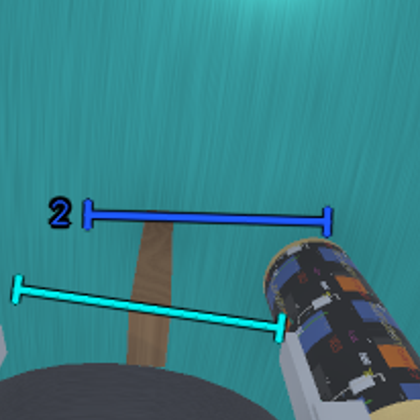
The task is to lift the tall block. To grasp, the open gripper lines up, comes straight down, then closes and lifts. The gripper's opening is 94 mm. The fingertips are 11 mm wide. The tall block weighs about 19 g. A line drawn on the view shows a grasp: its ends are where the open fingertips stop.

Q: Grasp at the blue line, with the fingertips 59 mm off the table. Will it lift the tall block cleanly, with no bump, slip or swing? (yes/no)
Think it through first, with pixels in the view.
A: Open fingertips: [87, 214] and [327, 221]
Way in: clear.
Between the pads: nothing. They close 13 mm to the side of it.
Answer: no
